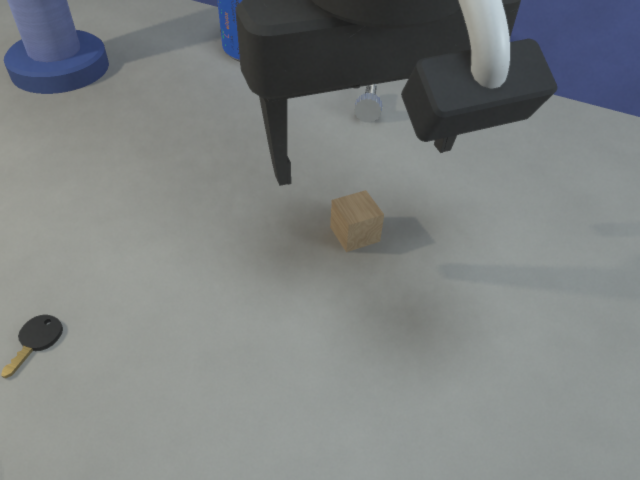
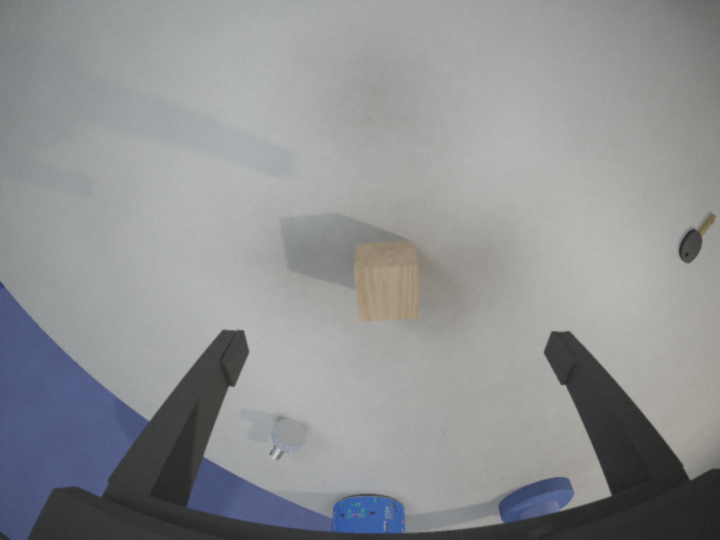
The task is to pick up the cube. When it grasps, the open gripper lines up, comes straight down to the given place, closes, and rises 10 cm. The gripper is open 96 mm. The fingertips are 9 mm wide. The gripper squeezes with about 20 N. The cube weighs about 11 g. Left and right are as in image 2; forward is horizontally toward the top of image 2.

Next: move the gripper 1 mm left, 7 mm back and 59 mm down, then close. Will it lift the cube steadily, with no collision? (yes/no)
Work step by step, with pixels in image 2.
Open fingertips: [285, 271] and [489, 273]
Their height above the table: 12 mm
Way in: clear.
The fingers overlap it by 14 mm from their tips.
Width at the pads: 26 mm
Once gripped, the pads press on it head-on.
Weight: about 11 g
Center of mass: [386, 279], 3 mm horizontally from the middle of where it's gripped
The pads can hold that.
Answer: yes

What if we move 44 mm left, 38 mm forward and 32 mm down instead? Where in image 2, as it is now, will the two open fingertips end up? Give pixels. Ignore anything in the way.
[156, 200] and [414, 192]

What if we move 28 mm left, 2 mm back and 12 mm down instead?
[188, 319] and [459, 327]

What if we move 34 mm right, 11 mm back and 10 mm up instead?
[355, 395] and [622, 376]
